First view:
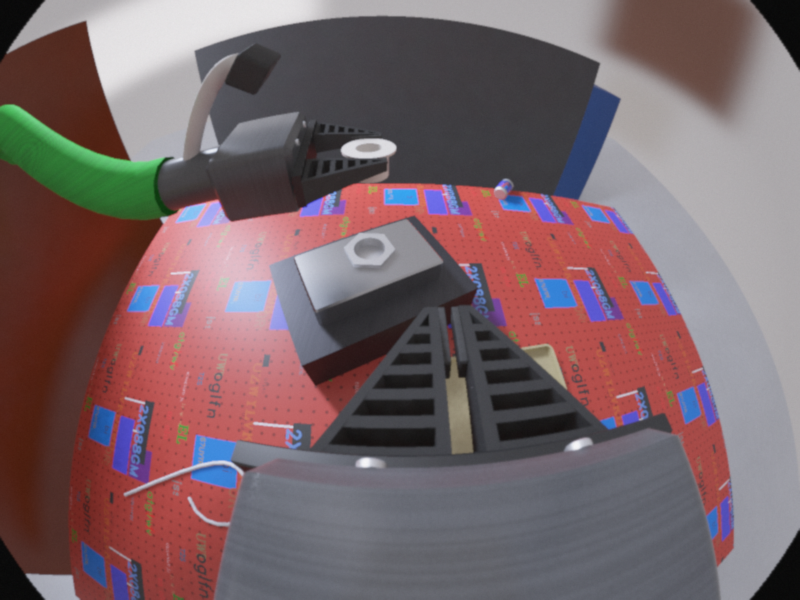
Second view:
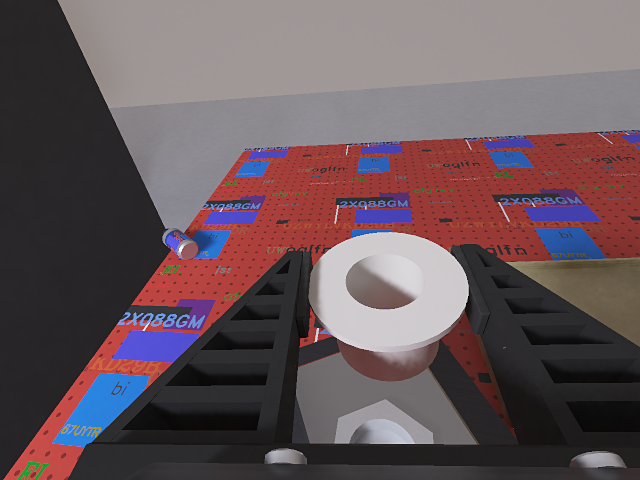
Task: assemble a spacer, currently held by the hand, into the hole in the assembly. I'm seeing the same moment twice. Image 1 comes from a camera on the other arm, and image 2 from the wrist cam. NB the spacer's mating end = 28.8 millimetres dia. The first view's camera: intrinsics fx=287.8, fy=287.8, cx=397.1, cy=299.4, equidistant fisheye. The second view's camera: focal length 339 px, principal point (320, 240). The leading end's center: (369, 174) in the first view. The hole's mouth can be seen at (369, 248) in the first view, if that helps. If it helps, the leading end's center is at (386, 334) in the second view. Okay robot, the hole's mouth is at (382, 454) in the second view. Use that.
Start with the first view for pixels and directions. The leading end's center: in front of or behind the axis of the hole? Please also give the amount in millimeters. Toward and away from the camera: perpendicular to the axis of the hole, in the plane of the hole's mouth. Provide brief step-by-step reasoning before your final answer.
The first view: leading end at (369, 174), hole at (369, 248)
The second view: leading end at (386, 334), hole at (382, 454)
Let g be the gap along the axis, d the offset away from the first view's camera, and s the offset to the right in the first view
s ≈ 2.7 mm
In the first view it looks 56.8 mm out along the axis: 0.72 g + 0.69 d = 56.8
In the second view it looks 0.3 mm across the axis (right is positive): -1.0 d - 0.1 s = 0.3
Solving: g = 79.4 mm, d = -0.6 mm
So: In front, 0.6 mm

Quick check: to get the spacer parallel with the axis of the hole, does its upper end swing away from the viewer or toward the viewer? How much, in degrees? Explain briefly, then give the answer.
If it were straight, the spacer would be seen about 61° from end-on
It's seen about 63° from end-on
Its upper end leans 63 - 61 = 2° away from the viewer, so its leading end points toward the viewer
So: Toward, 2 degrees
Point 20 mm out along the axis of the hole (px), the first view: (368, 232)
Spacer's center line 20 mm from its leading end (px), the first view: (368, 150)
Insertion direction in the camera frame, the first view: [-0.03, 0.58, 0.81]
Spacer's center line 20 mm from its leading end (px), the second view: (384, 286)
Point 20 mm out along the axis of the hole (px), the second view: (383, 434)
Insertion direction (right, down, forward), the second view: [0.10, 0.79, 0.61]
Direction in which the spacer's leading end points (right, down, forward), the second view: [0.15, 0.78, 0.61]
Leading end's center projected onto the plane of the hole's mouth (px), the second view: (383, 447)
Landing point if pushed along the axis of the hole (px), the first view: (372, 248)
